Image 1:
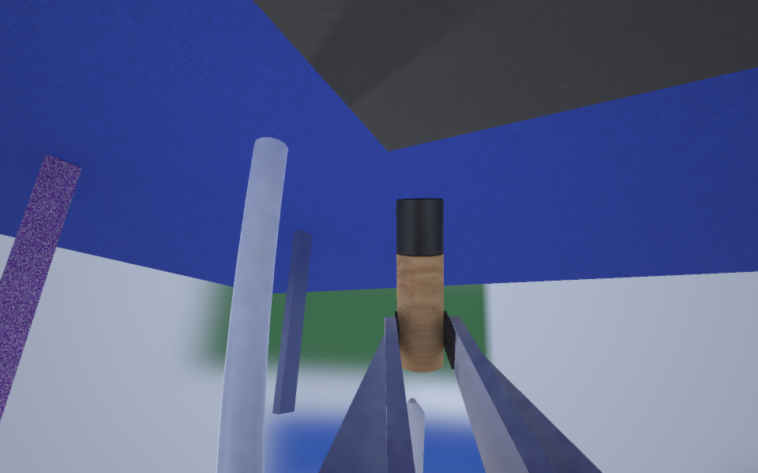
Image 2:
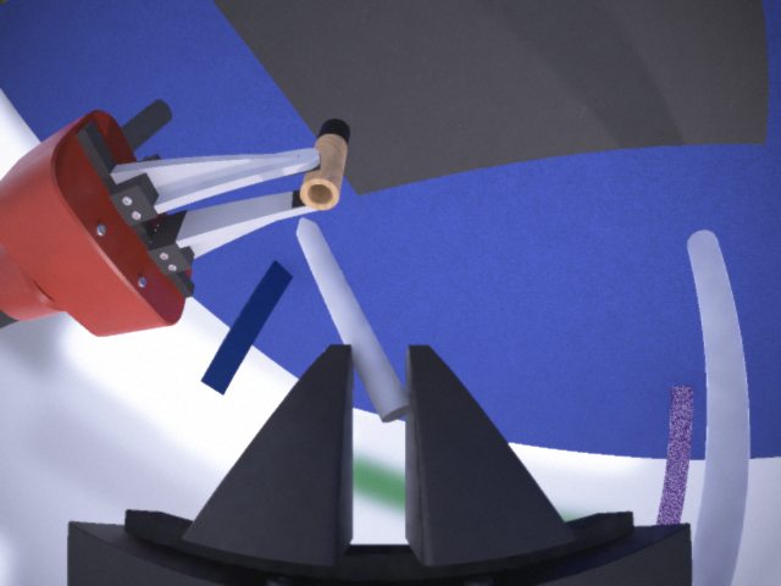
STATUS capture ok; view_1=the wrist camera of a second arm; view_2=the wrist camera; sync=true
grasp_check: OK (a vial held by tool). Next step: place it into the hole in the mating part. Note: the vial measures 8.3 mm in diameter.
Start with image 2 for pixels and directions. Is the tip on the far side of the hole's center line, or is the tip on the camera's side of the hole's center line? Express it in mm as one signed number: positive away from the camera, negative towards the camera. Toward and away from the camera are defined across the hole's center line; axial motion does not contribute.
5
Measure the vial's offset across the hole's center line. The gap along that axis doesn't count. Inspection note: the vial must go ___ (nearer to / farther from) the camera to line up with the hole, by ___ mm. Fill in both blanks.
Nearer to, 5 mm
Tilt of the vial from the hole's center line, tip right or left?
left
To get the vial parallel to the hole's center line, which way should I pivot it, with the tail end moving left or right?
left
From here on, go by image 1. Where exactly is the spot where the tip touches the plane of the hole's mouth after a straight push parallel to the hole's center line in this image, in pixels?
[412, 370]
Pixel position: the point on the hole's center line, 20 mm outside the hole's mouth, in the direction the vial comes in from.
[420, 420]
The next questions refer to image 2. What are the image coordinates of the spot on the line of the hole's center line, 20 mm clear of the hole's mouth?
[311, 230]
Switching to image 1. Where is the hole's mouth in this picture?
[420, 362]
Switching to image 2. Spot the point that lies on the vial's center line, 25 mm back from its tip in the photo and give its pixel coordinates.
[322, 263]
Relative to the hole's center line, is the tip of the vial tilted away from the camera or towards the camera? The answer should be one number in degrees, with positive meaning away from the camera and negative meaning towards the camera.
12
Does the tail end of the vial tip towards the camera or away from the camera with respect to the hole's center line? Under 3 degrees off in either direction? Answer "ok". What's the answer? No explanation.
towards
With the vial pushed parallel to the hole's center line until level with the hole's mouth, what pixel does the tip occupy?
[306, 202]
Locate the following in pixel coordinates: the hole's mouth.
[319, 195]
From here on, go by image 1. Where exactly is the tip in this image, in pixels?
[412, 400]
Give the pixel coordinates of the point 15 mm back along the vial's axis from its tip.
[412, 429]
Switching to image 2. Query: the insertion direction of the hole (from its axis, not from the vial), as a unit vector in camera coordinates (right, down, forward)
[-0.01, -0.80, 0.60]
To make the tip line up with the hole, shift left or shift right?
right
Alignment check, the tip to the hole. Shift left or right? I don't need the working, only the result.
right
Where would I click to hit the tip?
[302, 219]
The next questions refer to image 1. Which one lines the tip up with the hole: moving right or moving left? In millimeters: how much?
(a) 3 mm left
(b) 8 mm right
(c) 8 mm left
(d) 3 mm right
d
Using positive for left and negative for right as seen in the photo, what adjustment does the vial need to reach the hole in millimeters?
-3 mm
